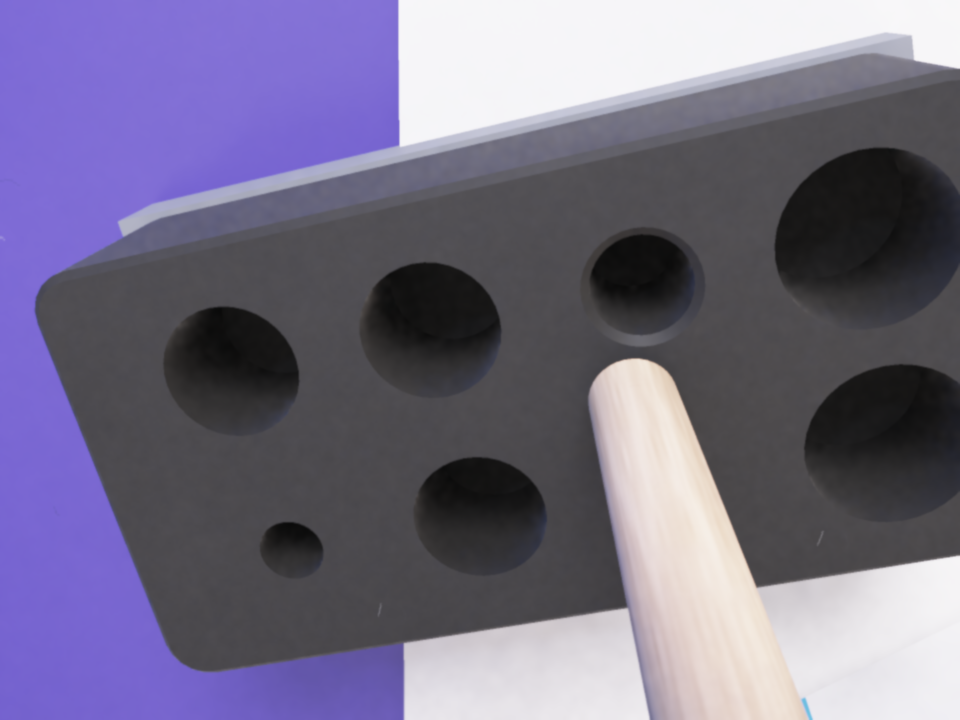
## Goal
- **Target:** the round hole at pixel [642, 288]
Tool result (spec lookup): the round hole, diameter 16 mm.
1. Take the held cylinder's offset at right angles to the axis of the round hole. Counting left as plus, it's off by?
5 mm

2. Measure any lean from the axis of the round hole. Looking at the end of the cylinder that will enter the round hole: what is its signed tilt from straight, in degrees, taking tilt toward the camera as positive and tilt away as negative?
4°

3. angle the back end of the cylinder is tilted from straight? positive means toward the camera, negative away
-4°

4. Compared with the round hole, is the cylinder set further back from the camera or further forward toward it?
Further back

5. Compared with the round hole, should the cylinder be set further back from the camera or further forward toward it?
Further forward

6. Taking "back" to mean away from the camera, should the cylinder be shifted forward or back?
forward

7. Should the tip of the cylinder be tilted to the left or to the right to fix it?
The tip should be tilted to the right.
